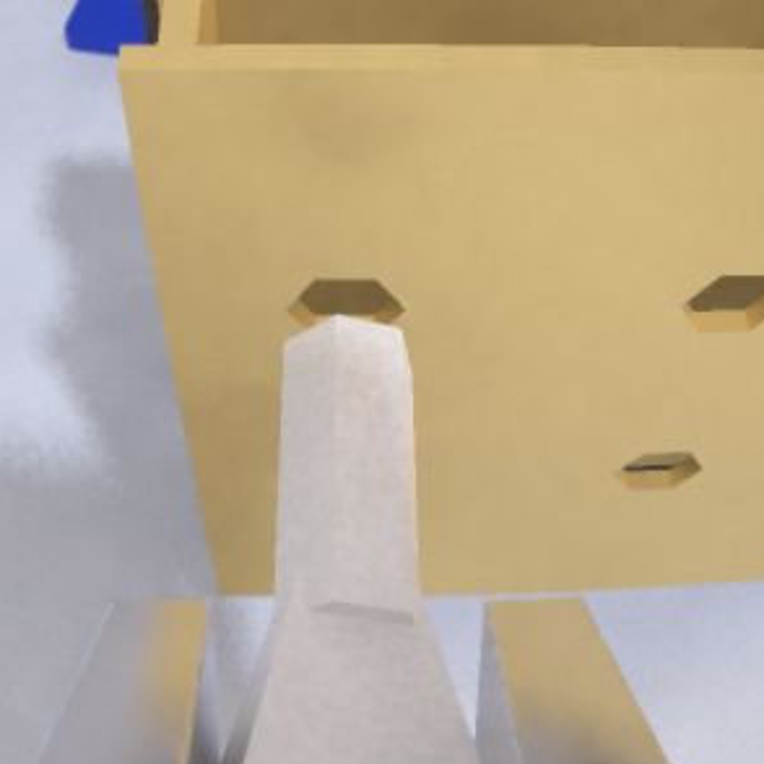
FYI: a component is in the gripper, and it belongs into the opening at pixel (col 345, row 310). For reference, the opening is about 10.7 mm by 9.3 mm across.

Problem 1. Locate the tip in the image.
(348, 353)

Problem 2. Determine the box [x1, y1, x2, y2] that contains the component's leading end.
[289, 316, 407, 387]

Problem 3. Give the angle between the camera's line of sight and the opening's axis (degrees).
56 degrees

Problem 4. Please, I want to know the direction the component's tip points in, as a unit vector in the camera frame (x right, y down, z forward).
[0.01, -0.70, 0.71]

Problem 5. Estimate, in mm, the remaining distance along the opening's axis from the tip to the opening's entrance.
13.3 mm

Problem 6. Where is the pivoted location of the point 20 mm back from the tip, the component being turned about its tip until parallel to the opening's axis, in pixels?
(351, 608)

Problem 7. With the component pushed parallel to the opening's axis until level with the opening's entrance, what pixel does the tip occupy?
(347, 212)

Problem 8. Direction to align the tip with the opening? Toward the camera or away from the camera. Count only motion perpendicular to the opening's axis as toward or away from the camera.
away

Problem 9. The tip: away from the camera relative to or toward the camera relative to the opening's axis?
toward

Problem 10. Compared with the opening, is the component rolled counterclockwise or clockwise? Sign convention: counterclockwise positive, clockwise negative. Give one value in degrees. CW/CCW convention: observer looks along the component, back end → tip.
-19

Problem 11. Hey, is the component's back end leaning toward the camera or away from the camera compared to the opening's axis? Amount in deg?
toward, 4 degrees

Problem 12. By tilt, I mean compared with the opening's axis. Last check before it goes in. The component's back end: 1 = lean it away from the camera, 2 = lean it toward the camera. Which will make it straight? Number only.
1
